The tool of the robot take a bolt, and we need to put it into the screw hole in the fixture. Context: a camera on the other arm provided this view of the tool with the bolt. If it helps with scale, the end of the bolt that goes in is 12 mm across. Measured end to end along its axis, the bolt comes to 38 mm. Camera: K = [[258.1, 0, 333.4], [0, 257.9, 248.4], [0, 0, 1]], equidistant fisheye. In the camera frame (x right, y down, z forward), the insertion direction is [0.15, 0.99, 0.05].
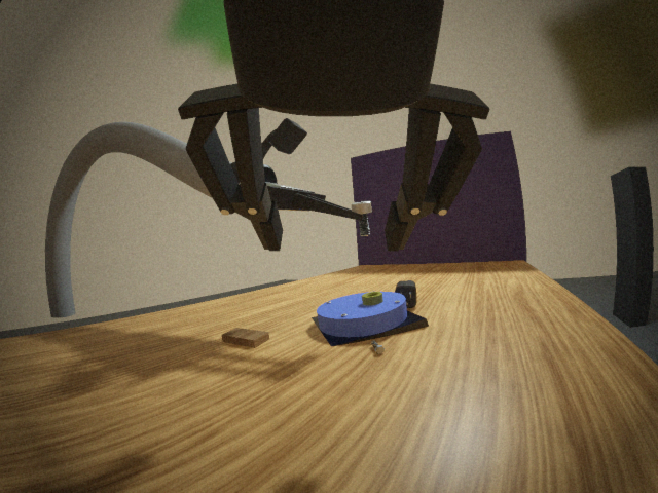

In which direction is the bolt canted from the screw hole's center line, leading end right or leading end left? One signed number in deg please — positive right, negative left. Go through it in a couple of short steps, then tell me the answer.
Leading end at (365, 235)
30 mm back along its center line: (361, 209)
If it were straight, that would be at (361, 209)
The difference has a component of 0.4 px right
At about 0.88 px/mm, that's 0.4 / 0.88 = 0.5 mm
Its tail end leans asin(0.5 / 30) = 1° that way, so its leading end points left
Final answer: -1
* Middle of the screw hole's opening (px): (371, 294)
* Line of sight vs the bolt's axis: 80 deg
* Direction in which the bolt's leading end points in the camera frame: [0.16, 0.96, 0.21]
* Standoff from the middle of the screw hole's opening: 70.9 mm
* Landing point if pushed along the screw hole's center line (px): (373, 294)
